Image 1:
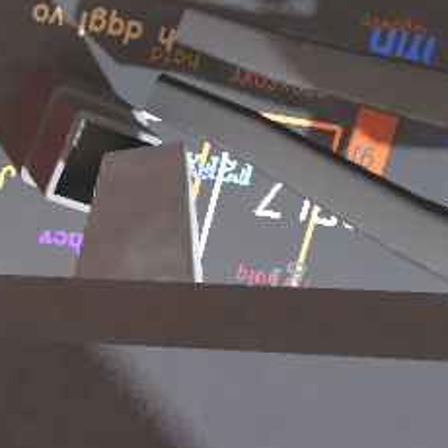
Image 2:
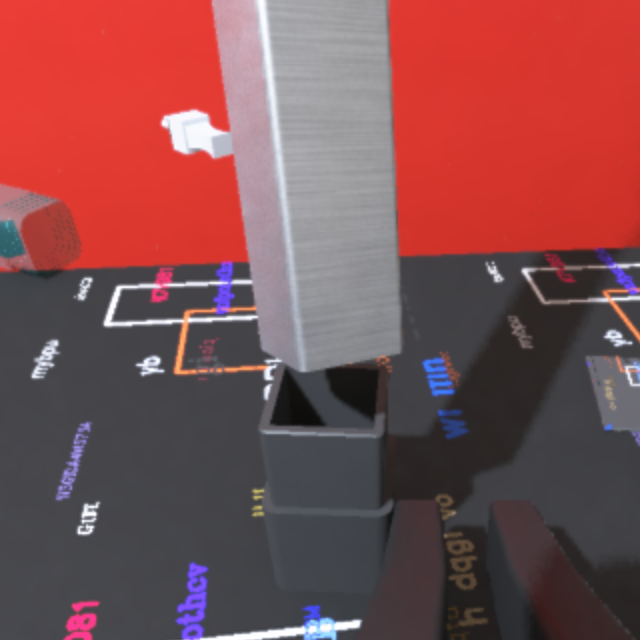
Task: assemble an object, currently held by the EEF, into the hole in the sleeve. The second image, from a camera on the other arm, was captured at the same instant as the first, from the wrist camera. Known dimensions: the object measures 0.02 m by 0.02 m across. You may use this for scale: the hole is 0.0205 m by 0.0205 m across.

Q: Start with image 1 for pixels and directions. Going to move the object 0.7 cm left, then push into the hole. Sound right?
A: Not yet. Swing the object's rear end 18° right and 2° toward the bottom of the picture, pivoting on its tip. Roll it 32° clockwise, as seen from its rear end. Then make that move, and slide it straight in.

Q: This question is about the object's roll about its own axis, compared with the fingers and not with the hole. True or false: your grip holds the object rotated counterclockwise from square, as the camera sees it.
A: True

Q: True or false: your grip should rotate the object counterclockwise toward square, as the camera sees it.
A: False
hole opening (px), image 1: (104, 169)
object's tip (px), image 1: (149, 186)
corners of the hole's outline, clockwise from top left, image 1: (83, 119), (155, 144), (124, 217), (52, 193)
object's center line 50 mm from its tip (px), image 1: (145, 249)
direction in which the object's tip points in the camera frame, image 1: [0.16, -0.28, 0.95]
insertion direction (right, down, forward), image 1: [-0.16, -0.32, 0.93]
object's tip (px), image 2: (330, 350)
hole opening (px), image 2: (327, 395)
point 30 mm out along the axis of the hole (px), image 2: (317, 255)
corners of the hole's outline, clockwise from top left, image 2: (285, 365), (379, 368), (374, 429), (269, 425)
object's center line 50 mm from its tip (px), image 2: (299, 12)
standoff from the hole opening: 1.5 cm
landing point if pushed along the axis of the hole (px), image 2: (334, 416)
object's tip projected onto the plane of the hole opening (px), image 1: (131, 169)

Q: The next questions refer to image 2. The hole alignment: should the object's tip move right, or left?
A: left

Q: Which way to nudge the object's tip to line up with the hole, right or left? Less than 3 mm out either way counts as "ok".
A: ok
